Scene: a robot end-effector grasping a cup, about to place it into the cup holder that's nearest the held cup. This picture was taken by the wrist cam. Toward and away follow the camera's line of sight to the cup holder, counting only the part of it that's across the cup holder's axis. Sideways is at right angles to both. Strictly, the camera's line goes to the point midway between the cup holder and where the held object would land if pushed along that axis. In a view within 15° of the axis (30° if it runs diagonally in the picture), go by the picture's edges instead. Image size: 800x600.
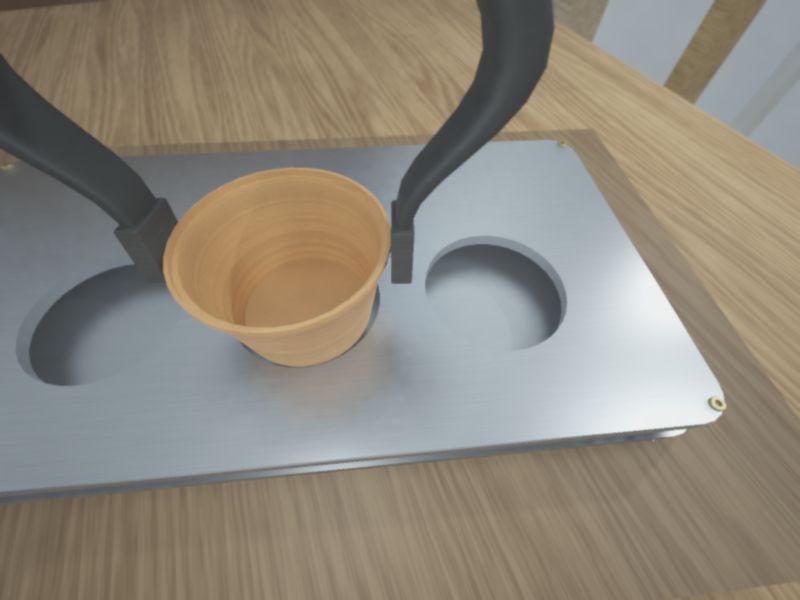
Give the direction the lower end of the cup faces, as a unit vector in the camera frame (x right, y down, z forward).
[-0.02, 0.55, 0.83]
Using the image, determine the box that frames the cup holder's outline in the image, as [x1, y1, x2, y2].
[231, 245, 379, 367]
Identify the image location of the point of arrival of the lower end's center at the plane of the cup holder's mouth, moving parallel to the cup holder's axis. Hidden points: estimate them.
(308, 307)
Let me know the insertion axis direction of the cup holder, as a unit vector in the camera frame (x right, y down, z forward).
[-0.02, 0.55, 0.83]
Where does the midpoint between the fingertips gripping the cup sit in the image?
(286, 265)
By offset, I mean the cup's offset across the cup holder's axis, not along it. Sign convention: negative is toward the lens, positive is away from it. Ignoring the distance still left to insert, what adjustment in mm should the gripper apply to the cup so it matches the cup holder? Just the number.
3.7
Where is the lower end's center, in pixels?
(308, 307)
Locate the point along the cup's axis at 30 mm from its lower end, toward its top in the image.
(287, 251)
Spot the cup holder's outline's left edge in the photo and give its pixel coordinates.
(232, 324)
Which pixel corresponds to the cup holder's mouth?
(307, 299)
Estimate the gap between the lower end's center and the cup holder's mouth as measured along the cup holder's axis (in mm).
0.2 mm
